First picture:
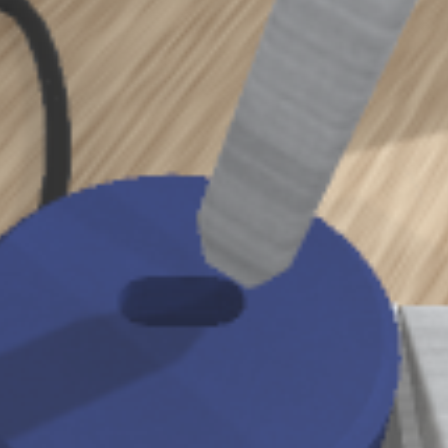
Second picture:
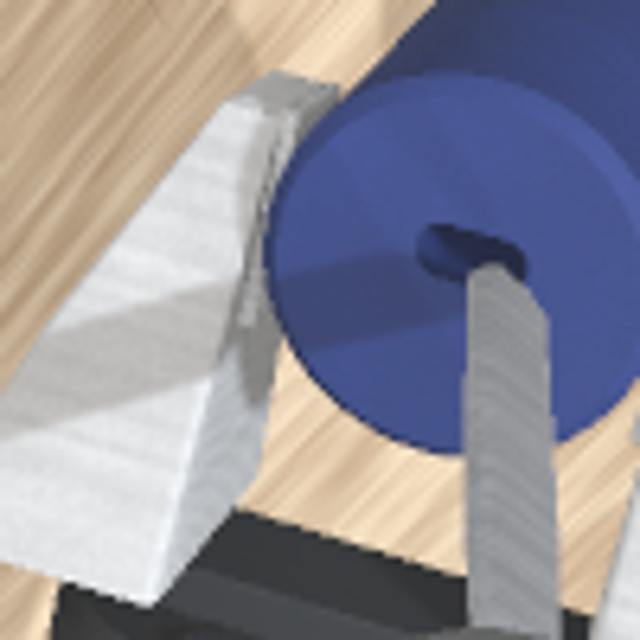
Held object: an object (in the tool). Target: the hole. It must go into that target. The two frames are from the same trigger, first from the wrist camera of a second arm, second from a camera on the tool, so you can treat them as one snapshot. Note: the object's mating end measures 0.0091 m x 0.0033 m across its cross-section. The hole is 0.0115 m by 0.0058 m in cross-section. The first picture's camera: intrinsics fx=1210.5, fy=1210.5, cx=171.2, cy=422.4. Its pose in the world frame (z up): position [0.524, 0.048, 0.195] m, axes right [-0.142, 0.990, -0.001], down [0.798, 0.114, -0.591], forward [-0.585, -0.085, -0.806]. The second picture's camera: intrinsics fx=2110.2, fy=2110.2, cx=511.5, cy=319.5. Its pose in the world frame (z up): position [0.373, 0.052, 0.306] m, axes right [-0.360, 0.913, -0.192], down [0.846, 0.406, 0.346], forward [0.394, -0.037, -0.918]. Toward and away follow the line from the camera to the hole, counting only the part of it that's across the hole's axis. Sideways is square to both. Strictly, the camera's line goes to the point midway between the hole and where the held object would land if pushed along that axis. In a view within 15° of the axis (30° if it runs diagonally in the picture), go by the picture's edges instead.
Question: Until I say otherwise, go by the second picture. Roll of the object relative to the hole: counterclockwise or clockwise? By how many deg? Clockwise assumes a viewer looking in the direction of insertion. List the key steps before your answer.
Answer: Across its leading end, its midline runs from (485, 267) to (526, 301)
Matched to the hole, that would run from (479, 279) to (533, 289)
So it's rolled about 31° clockwise
So: clockwise, 31 degrees
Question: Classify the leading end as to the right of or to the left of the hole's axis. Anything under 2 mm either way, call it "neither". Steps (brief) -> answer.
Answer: Leading end at (506, 284), hole at (471, 258)
Gap along the axis ≈ 4.1 mm
Pushed straight in, it lands at (514, 269)
Its miss has a component of 43.0 px right
Scale that way ≈ 10.19 px/mm
Offset = 43.0 / 10.19 = 4.2 mm
So: right
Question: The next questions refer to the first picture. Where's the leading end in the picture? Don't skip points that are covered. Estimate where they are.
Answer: (232, 268)
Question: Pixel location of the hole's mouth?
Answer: (181, 300)
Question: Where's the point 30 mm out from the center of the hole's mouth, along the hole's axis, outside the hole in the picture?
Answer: (184, 21)
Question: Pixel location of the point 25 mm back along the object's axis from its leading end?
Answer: (325, 44)
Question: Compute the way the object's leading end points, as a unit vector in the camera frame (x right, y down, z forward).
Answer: [-0.22, 0.53, 0.82]
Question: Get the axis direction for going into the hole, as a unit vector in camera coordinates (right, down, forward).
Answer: [0.00, 0.57, 0.82]
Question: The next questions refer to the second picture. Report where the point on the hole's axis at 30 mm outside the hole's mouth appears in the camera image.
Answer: (395, 380)
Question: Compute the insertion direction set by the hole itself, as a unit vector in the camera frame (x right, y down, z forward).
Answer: [0.20, -0.37, 0.91]
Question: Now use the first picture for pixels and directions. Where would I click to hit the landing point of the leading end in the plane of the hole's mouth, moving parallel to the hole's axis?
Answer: (230, 299)
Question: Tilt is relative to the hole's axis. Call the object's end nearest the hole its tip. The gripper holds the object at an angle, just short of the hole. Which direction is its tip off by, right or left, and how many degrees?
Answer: Left, 13 degrees
